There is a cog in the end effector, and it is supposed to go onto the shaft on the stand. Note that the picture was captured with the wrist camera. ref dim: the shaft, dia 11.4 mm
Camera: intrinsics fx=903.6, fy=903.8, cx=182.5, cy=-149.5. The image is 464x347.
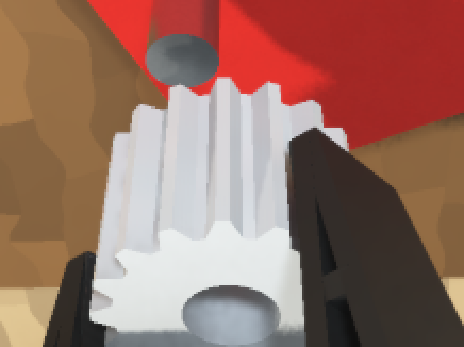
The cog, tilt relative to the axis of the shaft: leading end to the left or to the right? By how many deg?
0°

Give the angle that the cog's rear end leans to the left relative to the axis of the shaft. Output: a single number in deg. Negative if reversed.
0

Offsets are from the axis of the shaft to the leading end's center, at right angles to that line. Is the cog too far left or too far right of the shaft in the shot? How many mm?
Right, 7.7 mm

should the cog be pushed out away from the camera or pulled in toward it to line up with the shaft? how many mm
pulled in toward the camera, 3.9 mm

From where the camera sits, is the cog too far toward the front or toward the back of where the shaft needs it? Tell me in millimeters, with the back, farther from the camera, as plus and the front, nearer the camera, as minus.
+3.9 mm

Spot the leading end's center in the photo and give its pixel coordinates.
(230, 167)

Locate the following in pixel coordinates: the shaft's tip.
(182, 61)

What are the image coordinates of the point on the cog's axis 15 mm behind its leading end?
(231, 262)

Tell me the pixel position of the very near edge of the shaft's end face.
(182, 33)

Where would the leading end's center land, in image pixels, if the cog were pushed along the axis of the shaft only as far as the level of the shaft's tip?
(231, 81)
